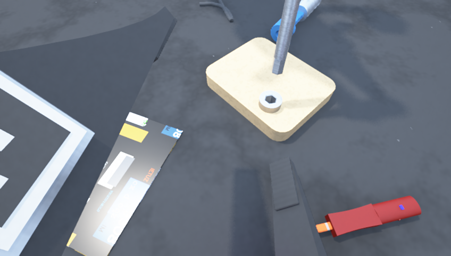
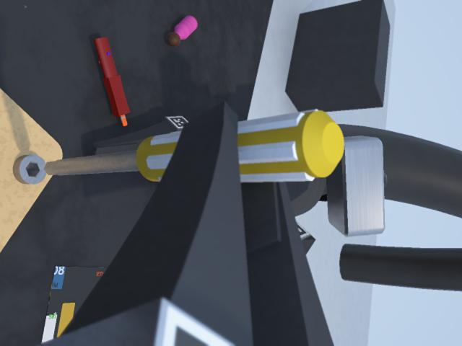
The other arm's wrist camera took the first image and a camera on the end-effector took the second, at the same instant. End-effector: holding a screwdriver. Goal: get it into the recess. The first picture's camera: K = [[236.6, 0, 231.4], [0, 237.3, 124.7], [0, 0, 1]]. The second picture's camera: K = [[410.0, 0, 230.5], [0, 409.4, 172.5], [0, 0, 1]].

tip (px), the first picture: (276, 72)
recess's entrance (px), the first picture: (270, 98)
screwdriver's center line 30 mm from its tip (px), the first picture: (287, 22)
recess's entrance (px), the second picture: (33, 169)
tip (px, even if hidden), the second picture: (51, 168)
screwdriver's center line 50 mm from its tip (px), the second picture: (101, 163)
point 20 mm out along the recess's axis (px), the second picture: (58, 169)
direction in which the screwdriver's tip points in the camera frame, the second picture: [-0.71, 0.03, 0.70]
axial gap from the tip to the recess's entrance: 20 mm
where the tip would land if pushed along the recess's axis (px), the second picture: (26, 168)
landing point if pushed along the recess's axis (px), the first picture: (271, 94)
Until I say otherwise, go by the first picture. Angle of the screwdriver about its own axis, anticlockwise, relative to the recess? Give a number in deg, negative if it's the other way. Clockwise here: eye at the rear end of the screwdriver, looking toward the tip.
13
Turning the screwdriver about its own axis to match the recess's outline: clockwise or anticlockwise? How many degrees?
clockwise, 13 degrees
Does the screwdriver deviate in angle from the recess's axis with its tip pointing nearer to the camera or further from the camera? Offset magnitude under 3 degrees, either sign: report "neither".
nearer
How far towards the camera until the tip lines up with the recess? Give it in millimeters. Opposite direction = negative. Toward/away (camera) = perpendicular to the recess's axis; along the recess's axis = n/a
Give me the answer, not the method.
4
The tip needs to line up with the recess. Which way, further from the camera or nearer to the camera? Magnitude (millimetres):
nearer, 4 mm
